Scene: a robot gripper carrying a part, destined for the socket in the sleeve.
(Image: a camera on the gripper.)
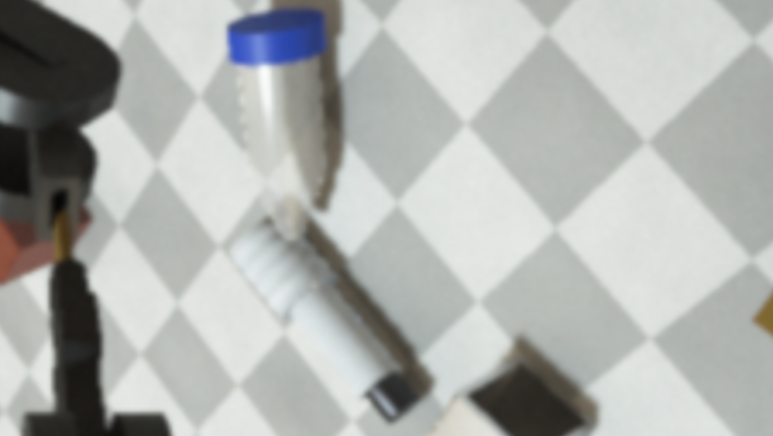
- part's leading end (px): (61, 230)
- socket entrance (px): (58, 210)
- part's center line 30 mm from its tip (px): (76, 368)
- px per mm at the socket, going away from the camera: 6.4
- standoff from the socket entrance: 0.5 cm
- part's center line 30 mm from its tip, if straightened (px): (78, 368)
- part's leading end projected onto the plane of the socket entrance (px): (59, 211)
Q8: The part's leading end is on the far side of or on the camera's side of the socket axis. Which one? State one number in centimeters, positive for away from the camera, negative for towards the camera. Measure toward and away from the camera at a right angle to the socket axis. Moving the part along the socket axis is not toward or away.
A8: 0.0
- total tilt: 0 degrees
